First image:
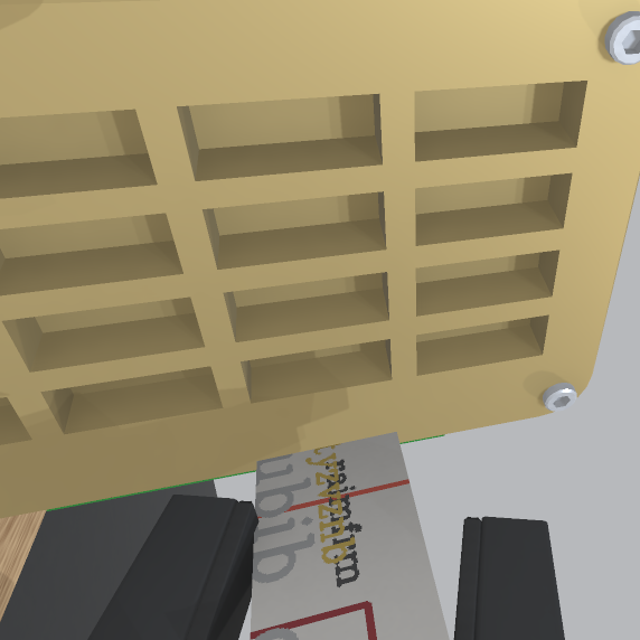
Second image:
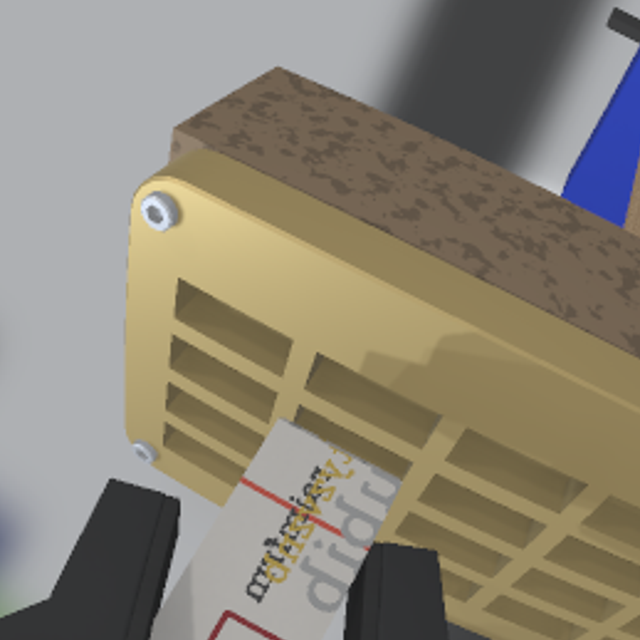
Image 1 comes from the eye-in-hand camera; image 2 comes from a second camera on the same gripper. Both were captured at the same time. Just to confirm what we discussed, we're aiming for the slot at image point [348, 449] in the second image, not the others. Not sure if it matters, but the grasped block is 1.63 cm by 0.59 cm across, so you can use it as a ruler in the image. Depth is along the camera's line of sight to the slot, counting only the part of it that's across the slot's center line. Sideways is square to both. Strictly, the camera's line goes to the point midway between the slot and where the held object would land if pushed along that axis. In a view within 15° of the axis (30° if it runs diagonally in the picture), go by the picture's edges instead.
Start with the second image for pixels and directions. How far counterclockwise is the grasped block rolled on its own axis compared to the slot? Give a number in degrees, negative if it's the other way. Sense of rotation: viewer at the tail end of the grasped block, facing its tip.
1
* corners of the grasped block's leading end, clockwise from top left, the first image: (263, 460), (391, 433), (394, 463), (269, 491)
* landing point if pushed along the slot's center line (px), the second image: (375, 389)
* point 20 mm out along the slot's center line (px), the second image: (290, 555)
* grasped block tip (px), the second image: (339, 454)
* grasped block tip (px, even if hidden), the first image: (331, 462)
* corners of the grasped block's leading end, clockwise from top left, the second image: (285, 418), (398, 477), (391, 488), (284, 432)
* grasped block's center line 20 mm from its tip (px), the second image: (257, 599)

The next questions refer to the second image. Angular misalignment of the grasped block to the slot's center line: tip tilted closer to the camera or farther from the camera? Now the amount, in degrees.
closer, 16 degrees

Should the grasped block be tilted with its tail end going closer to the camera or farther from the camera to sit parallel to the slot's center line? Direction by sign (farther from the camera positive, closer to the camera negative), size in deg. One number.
-16
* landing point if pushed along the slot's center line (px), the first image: (323, 384)
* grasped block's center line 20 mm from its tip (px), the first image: (346, 603)

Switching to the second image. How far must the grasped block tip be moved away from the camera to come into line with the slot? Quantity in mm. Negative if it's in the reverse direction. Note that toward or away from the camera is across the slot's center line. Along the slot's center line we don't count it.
14.5
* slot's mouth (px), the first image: (311, 307)
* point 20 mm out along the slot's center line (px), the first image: (323, 447)

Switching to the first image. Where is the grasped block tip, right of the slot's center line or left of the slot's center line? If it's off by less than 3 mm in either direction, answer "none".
none
